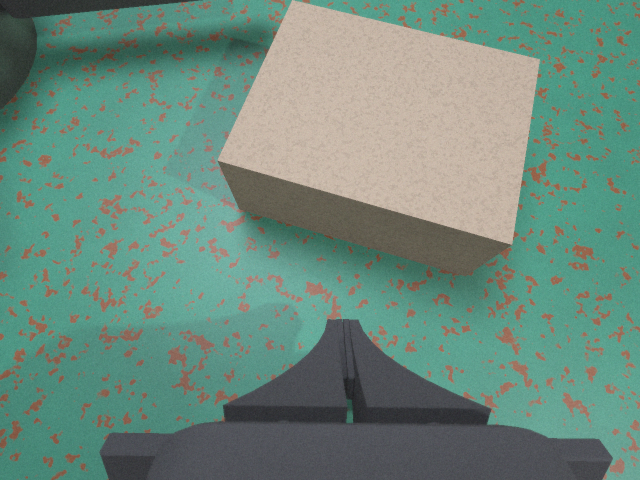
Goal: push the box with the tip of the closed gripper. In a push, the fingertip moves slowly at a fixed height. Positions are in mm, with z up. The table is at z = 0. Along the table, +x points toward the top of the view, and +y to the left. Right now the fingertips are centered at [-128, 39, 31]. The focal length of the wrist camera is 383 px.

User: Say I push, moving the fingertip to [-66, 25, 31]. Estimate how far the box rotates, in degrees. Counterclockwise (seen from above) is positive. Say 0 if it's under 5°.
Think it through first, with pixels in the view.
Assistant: The push goes from [342, 328] to [371, 187].
In the view, it goes mostly up.
The center of mass is at [379, 139]. Projected to the push's height, it's at [381, 130].
The push's line passes through the center of mass.
Pushing up, through the center of mass, slides it with almost no turn.
Answer: 0

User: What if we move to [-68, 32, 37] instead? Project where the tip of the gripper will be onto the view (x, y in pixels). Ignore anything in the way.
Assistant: [357, 185]
